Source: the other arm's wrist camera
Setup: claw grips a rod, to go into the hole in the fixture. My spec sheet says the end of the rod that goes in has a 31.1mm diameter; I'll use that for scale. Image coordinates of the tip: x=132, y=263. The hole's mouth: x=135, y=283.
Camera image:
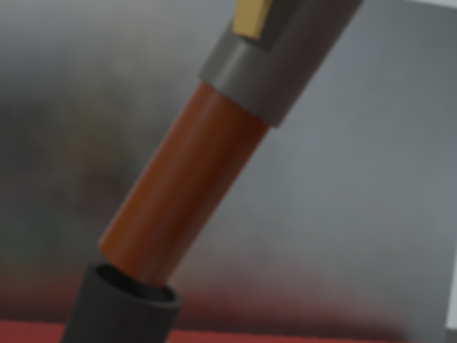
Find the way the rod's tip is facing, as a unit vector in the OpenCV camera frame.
[-0.54, 0.79, 0.28]

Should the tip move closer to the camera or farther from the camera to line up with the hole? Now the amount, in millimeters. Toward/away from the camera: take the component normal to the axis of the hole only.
Can't tell exactly from this view: probably between 11.0 mm closer and 0.0 mm. A closer look or another angle would help.

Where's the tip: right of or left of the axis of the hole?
left

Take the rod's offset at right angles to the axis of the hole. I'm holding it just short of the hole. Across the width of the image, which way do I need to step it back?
To the right.

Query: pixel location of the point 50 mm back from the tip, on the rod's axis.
x=202, y=156

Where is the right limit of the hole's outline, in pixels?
x=176, y=298

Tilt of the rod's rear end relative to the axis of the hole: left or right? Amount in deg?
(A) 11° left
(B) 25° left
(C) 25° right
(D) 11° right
D

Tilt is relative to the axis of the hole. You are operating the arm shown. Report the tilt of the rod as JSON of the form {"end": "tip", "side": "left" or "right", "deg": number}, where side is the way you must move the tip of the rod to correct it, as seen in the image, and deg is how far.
{"end": "tip", "side": "right", "deg": 11}

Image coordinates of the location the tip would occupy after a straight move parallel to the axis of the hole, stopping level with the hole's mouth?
x=126, y=278

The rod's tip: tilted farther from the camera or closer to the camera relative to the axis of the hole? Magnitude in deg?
farther, 3°

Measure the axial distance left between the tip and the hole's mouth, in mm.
6.8 mm

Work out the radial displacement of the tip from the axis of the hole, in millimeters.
4.3 mm
